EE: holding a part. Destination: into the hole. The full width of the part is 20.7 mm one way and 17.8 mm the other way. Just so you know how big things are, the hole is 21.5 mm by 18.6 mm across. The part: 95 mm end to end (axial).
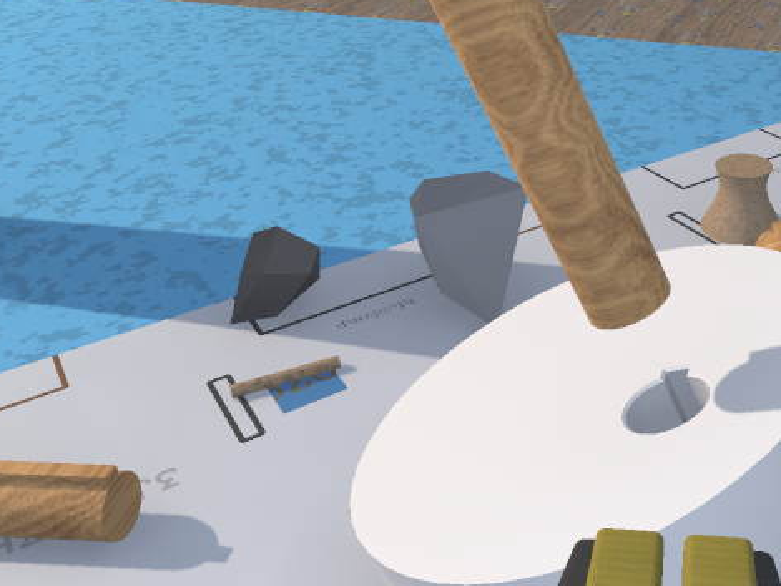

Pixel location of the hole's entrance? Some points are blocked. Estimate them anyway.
(666,402)
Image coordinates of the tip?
(629,301)
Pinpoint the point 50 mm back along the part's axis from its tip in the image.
(524,80)
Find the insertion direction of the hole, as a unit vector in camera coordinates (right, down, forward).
[0.38, 0.87, 0.33]
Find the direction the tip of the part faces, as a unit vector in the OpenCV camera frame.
[0.38, 0.85, 0.37]
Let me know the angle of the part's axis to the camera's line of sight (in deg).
62°
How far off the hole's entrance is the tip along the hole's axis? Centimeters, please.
2.38 cm
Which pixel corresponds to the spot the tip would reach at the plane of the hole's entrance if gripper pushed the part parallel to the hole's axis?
(672,396)
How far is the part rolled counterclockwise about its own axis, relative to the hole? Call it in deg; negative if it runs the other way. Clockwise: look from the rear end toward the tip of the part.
4
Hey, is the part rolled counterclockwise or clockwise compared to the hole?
Counterclockwise
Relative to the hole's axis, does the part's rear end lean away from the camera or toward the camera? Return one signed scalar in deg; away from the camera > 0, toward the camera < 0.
-3
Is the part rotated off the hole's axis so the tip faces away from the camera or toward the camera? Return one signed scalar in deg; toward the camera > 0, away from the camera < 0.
-3
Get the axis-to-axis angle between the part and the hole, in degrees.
3°
